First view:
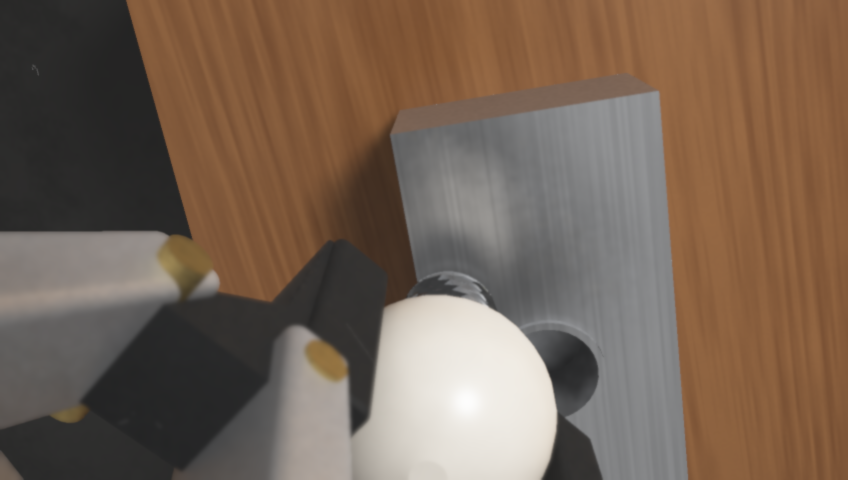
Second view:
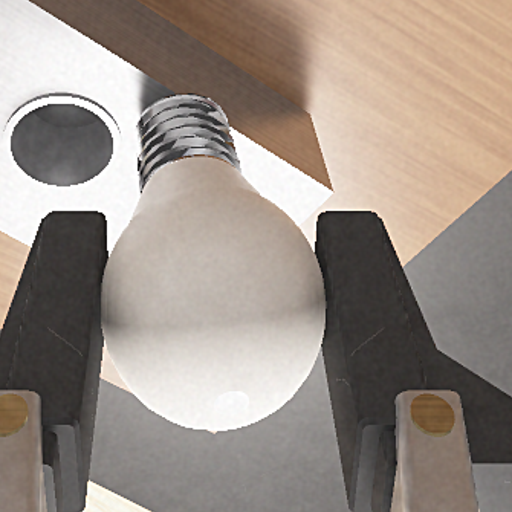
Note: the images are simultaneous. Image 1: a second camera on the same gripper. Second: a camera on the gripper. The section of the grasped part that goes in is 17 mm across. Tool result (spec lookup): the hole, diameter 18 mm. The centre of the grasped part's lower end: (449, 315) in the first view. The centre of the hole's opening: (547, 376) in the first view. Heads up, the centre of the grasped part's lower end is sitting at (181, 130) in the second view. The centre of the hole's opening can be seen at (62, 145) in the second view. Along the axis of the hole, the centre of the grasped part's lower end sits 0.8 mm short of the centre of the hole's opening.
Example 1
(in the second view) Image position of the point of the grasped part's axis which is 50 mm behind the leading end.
(230, 395)
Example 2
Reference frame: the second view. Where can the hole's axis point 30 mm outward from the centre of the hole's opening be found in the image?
(43, 280)
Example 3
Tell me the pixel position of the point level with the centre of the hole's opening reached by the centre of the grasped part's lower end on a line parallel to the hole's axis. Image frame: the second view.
(181, 127)
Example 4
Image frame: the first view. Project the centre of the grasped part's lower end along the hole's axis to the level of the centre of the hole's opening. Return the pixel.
(449, 314)
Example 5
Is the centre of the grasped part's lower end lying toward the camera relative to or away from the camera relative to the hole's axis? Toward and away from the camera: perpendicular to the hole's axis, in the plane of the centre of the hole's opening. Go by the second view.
toward
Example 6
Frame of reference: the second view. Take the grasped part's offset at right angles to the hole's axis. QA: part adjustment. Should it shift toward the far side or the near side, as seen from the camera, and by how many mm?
Far side, 4.4 mm
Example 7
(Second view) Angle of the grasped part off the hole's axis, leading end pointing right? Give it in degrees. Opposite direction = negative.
-4
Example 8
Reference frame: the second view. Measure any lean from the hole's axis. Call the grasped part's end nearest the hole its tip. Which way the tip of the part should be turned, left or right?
It should be turned to the right.
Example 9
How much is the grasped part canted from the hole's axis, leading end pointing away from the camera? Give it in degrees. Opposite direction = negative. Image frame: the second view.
-1
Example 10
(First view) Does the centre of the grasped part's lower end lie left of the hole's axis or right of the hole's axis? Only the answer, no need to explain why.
left
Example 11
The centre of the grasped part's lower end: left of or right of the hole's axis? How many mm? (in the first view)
left, 15.7 mm
